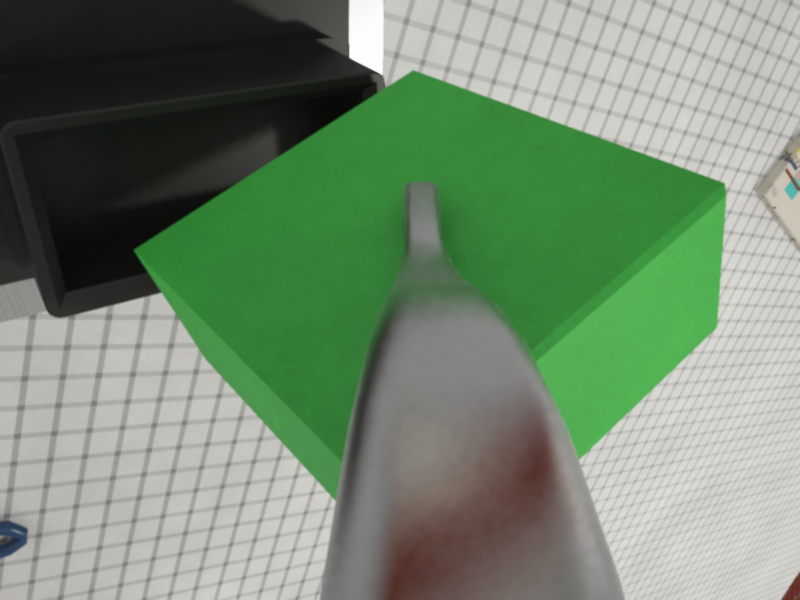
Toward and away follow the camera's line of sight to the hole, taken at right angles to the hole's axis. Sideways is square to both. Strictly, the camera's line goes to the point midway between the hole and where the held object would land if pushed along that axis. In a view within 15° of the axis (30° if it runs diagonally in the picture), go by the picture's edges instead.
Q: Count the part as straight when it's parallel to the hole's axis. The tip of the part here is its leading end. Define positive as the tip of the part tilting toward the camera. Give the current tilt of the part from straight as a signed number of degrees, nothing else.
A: 4
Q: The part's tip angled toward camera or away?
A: toward
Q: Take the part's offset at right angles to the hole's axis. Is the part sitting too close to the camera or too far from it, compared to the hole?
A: Too far
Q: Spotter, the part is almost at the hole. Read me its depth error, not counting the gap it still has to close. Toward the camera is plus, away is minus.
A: -9.1 mm
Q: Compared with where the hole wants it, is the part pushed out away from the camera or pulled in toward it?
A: Pushed out
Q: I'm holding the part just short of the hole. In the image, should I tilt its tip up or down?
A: Up
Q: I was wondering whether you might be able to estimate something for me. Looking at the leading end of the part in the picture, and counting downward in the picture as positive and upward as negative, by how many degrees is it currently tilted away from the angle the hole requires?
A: +6°
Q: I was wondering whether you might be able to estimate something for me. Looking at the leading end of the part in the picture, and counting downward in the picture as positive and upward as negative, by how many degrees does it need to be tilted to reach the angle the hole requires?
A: -6°
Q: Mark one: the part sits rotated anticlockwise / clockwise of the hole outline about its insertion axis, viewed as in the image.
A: anticlockwise
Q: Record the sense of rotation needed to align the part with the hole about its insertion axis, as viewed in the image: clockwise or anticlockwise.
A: clockwise
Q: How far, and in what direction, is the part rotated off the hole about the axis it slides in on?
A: 20 degrees counterclockwise
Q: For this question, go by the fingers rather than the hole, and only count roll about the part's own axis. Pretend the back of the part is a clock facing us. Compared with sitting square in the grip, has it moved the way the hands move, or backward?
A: It has moved backward, 18°.
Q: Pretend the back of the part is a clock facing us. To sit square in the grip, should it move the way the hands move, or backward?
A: It should move the way the hands move, 18°.
